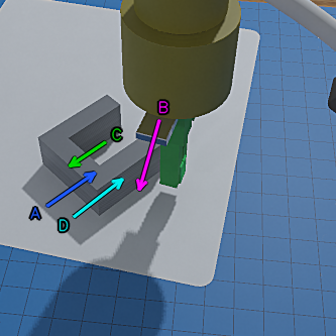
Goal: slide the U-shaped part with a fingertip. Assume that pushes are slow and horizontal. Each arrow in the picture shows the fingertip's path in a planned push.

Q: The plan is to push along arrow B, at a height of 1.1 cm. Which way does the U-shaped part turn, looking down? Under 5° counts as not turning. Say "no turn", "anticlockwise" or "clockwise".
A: clockwise

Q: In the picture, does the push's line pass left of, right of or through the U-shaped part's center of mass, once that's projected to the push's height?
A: Right of it

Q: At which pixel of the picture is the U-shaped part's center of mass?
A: (97, 156)

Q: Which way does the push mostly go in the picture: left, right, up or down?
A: down

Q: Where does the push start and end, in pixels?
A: From (159, 120) to (139, 189)
